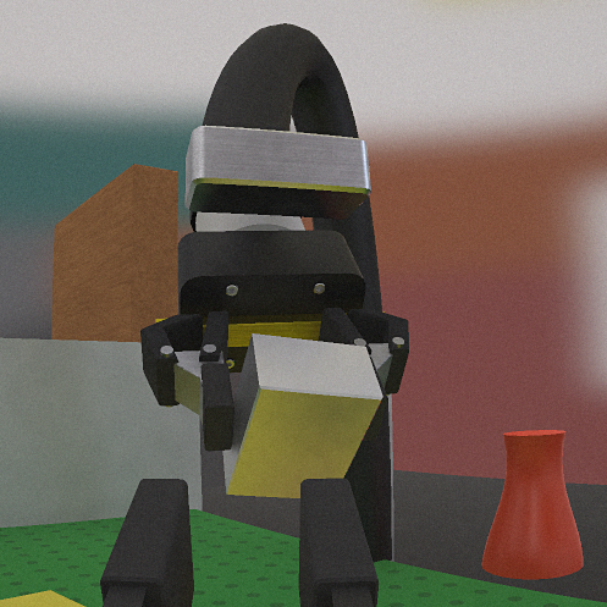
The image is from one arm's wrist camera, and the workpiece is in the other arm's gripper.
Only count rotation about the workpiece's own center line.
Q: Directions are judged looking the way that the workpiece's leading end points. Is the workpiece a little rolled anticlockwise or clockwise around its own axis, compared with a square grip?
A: Anticlockwise
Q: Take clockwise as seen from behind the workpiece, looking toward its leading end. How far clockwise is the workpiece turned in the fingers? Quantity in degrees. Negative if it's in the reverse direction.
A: -9
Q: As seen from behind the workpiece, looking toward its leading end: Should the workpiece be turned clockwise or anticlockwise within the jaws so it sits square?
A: Clockwise
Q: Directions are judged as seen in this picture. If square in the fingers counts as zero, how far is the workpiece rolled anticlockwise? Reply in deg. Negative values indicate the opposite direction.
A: -9
